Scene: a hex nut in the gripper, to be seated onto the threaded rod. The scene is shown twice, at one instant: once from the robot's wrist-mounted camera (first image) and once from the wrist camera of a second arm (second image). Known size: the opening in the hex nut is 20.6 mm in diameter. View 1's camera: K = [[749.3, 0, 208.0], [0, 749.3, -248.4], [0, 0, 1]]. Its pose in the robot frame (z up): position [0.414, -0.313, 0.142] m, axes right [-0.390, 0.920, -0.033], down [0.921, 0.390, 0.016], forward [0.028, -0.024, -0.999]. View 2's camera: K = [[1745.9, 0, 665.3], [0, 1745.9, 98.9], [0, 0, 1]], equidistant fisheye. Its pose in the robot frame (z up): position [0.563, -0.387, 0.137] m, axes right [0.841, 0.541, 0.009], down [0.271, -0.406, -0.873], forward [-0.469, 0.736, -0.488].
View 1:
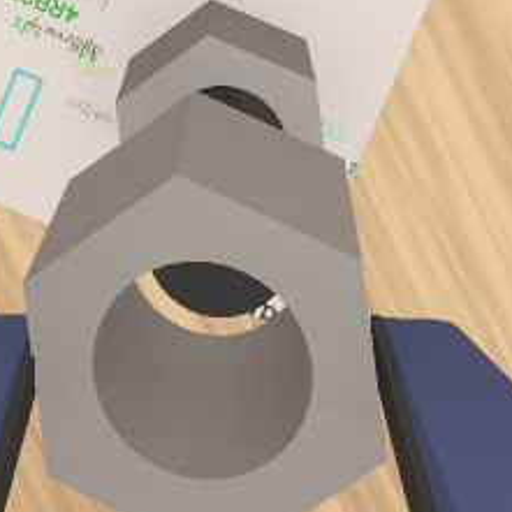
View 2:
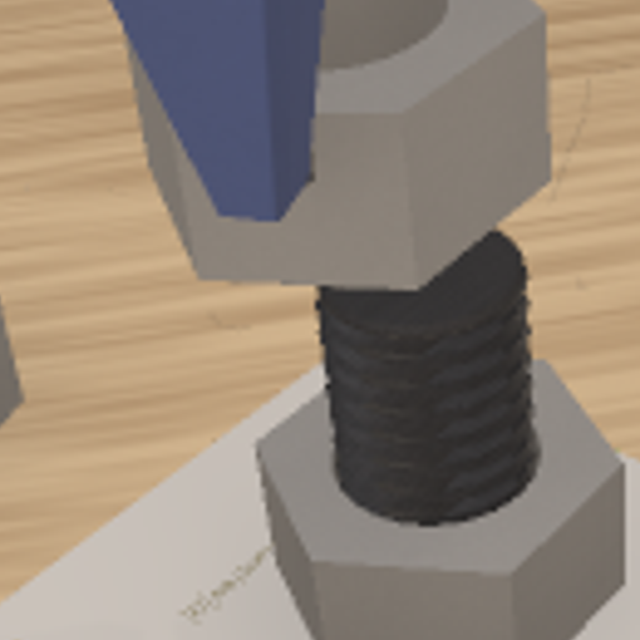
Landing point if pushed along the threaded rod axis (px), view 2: (354, 260)
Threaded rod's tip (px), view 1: (219, 247)
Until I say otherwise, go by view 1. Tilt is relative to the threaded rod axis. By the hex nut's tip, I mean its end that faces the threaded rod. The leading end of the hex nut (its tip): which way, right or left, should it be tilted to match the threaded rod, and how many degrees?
Left, 2.8°
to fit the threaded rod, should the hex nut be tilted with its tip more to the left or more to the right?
left
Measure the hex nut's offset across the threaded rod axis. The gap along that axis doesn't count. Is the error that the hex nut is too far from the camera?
No
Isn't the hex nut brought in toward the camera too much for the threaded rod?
Yes
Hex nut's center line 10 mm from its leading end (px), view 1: (207, 313)
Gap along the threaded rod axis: 9.1 mm
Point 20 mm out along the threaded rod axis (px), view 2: (404, 71)
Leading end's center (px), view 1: (214, 247)
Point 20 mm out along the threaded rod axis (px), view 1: (216, 380)
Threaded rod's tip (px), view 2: (419, 265)
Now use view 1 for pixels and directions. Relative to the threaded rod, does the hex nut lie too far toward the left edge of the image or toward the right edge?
It lies too far toward the left edge.
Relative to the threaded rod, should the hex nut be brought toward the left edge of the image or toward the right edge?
It should be brought toward the right edge.
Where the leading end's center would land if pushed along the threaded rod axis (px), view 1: (216, 199)
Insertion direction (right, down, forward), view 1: [0.03, -0.02, 1.00]
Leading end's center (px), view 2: (345, 176)
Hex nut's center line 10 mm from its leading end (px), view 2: (334, 80)
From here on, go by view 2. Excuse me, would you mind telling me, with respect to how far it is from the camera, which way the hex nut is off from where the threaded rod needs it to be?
Too far from the camera
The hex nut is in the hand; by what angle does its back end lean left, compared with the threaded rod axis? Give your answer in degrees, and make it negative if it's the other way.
1.0
